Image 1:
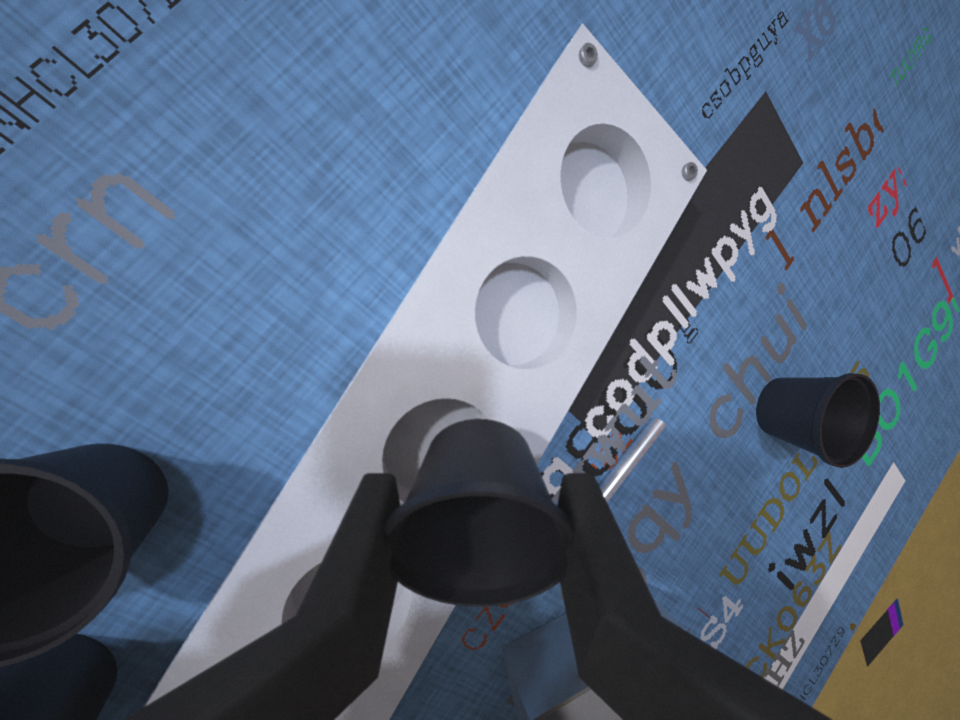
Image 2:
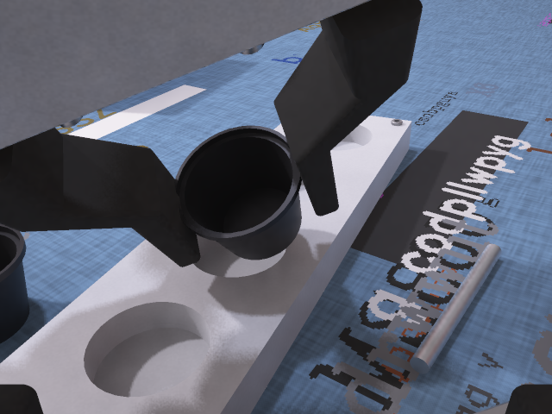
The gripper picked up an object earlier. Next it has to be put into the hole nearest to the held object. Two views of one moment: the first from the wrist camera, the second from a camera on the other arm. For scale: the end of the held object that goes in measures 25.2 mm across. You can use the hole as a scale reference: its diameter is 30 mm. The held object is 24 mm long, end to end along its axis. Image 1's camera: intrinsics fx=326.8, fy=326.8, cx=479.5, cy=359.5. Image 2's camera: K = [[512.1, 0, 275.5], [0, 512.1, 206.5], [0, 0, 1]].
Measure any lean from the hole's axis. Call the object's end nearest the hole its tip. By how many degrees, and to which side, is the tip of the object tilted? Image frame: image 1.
16.0° to the right
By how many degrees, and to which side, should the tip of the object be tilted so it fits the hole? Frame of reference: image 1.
16.0° to the left
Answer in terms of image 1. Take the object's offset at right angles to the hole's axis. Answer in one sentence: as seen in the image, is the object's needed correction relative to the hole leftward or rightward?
Its needed correction is leftward.
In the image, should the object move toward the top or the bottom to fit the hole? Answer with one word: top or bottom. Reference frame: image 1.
bottom
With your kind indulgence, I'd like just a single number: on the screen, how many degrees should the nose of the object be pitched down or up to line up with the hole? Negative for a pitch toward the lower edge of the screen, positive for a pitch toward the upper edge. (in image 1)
-23.2°
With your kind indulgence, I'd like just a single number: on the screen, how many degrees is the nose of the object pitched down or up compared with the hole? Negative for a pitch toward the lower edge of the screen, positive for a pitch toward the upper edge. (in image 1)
+23.2°
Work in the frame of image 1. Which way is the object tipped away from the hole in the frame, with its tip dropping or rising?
rising
